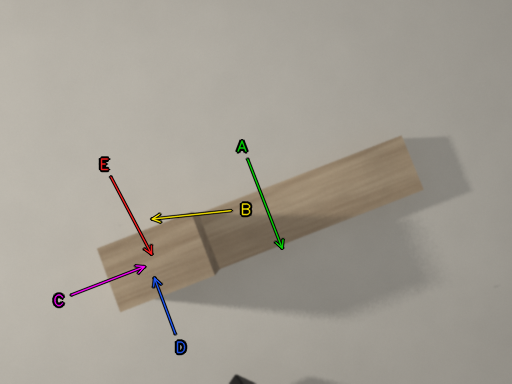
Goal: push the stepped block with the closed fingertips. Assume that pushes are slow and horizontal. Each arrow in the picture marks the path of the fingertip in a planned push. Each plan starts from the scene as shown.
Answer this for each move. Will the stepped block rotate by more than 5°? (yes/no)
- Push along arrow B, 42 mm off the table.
yes
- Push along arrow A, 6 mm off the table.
yes
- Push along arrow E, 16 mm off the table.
yes
